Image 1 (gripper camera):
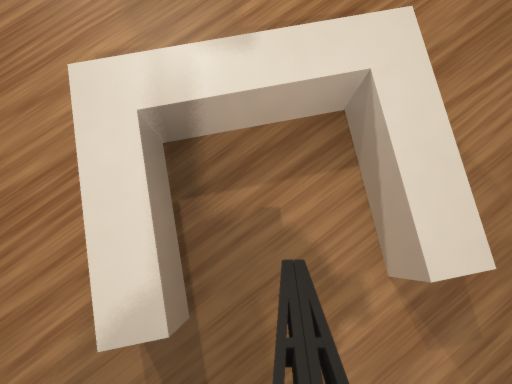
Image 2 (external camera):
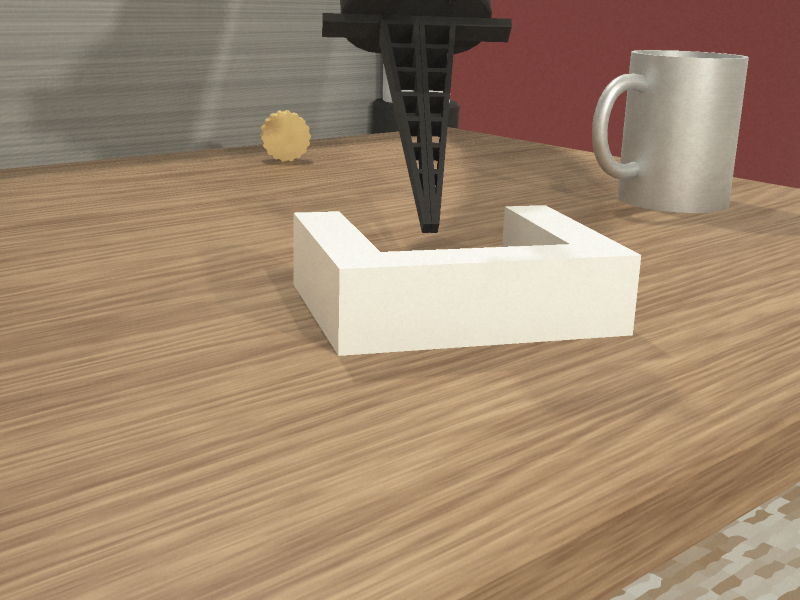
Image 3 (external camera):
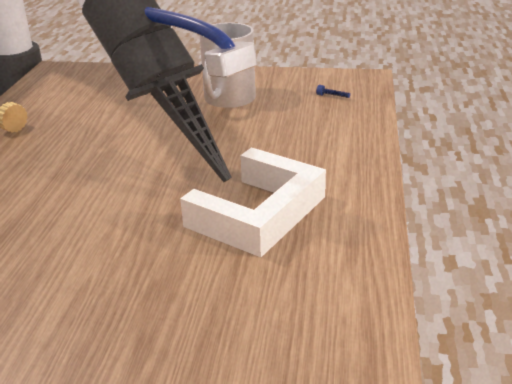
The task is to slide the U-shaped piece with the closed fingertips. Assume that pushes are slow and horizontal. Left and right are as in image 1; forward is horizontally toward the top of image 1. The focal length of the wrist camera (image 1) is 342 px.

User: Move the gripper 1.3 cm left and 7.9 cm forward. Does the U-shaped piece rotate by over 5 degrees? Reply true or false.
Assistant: false

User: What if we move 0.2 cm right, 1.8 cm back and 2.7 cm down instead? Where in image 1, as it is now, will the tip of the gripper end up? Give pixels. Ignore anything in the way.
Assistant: (291, 312)

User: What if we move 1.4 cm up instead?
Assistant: (297, 269)

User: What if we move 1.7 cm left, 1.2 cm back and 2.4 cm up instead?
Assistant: (236, 318)

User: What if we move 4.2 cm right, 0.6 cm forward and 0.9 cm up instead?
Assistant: (431, 248)

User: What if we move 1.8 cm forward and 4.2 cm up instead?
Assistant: (312, 189)

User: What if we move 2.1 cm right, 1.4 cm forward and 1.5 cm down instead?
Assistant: (342, 229)
